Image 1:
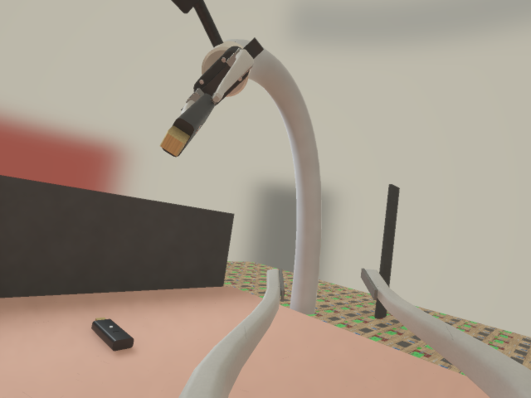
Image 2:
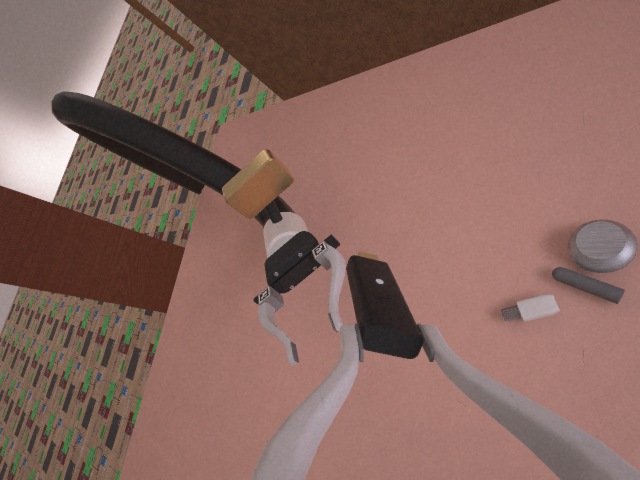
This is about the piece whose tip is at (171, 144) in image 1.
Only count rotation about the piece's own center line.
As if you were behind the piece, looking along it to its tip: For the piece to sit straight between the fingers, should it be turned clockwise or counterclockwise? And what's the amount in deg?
Counterclockwise, 14°
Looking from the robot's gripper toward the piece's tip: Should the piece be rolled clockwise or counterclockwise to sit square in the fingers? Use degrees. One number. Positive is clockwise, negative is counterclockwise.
-14
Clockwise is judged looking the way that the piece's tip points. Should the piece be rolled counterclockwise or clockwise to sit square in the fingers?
Counterclockwise
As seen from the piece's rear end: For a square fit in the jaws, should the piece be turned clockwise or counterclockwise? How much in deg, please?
Counterclockwise, 14°
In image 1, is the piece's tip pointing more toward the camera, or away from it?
Toward
